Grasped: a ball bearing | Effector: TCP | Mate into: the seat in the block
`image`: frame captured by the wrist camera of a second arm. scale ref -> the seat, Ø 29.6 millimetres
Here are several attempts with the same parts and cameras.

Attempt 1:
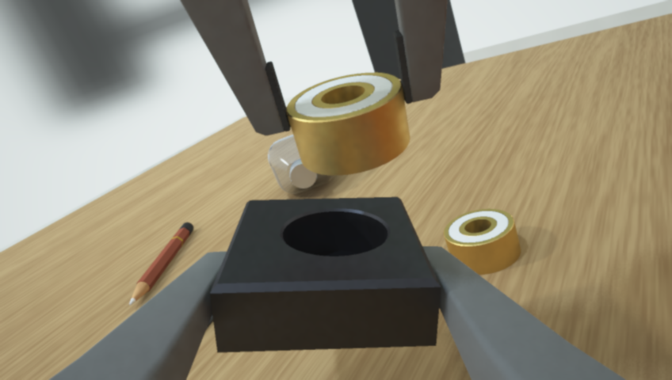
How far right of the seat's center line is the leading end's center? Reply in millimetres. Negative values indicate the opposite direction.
5.4
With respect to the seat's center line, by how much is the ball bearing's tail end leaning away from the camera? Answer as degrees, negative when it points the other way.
-12
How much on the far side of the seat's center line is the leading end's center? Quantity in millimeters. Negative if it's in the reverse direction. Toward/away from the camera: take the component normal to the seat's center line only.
0.9
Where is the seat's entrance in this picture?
[335, 229]
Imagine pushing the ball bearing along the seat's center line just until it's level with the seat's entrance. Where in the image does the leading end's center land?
[354, 228]

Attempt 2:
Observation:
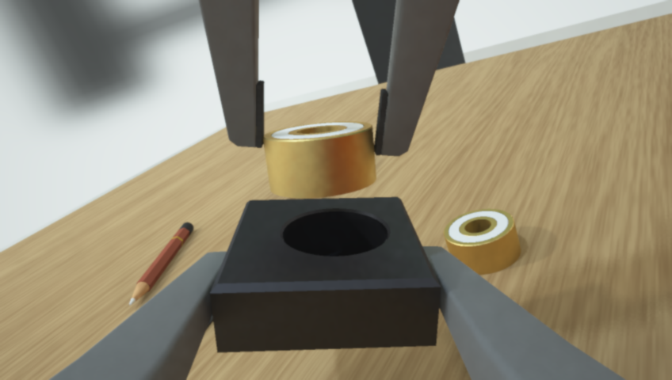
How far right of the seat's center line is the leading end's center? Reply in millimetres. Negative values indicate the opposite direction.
-3.1
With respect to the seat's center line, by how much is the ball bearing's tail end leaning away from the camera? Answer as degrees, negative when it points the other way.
5
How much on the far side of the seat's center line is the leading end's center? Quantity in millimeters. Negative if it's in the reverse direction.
2.2
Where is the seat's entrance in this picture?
[335, 229]
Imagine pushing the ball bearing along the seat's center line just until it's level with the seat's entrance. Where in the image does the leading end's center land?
[324, 226]

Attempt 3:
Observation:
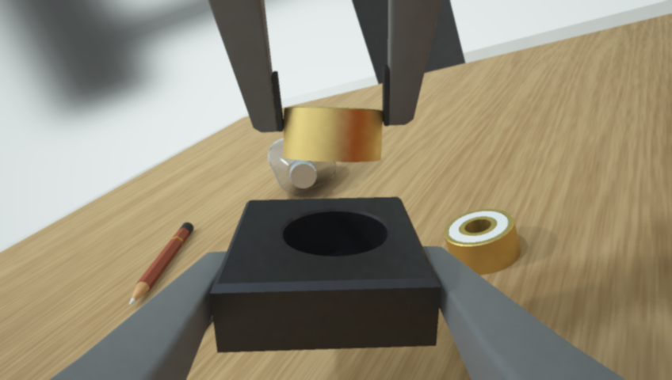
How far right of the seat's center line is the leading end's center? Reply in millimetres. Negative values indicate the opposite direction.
-0.6
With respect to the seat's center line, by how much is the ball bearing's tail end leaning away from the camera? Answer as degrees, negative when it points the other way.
12
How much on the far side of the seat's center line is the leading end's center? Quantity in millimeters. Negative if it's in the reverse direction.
15.7
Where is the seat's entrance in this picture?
[335, 229]
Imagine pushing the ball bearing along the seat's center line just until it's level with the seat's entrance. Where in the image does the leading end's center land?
[332, 208]

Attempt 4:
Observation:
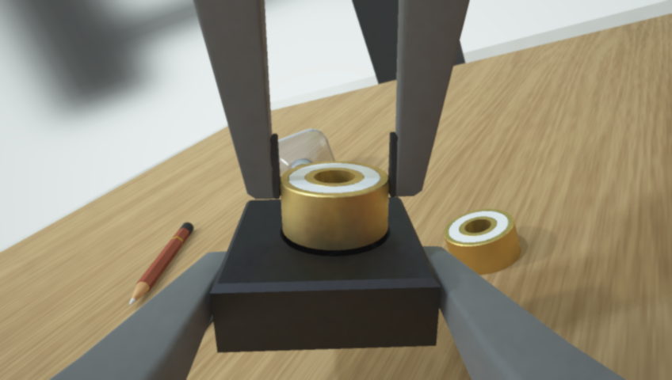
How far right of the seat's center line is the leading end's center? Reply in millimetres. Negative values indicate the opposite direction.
0.0
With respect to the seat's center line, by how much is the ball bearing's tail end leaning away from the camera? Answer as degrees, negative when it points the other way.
0
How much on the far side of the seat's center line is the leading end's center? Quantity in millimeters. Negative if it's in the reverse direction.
0.0
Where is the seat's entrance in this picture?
[335, 229]
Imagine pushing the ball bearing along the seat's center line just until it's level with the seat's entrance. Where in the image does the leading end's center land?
[335, 229]

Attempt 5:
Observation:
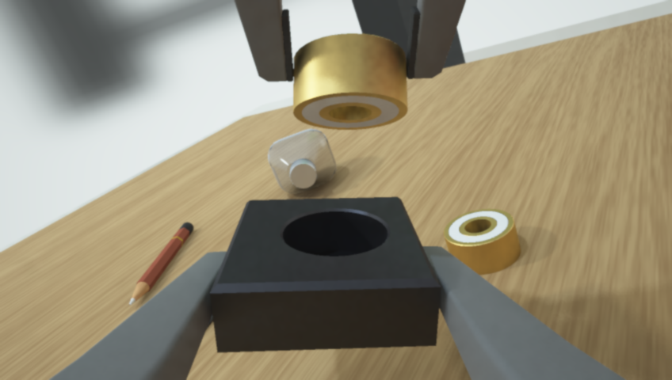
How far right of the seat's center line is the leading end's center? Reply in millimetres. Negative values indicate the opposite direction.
4.3
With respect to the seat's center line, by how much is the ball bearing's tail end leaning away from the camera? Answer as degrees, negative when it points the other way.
30
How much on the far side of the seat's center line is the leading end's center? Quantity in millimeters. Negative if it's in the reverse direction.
0.9
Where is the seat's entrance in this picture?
[335, 229]
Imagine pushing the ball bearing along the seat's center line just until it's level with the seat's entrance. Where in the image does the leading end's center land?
[350, 228]

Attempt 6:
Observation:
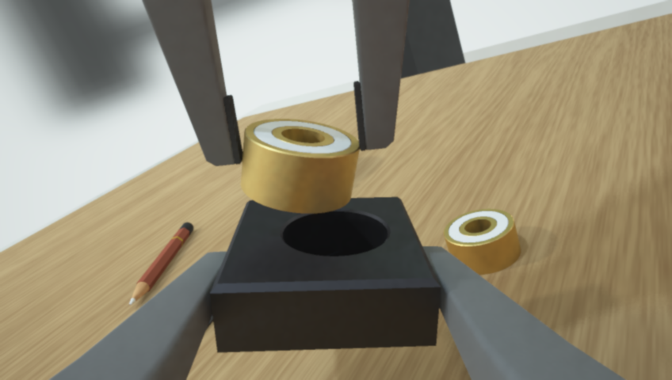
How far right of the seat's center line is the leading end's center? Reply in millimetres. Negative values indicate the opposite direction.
-10.2
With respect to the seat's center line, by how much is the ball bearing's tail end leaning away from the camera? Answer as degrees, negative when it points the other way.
-4
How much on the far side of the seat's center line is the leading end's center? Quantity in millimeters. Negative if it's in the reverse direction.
-1.9
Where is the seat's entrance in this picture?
[335, 229]
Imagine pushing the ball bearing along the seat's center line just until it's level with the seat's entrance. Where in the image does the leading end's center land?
[298, 233]
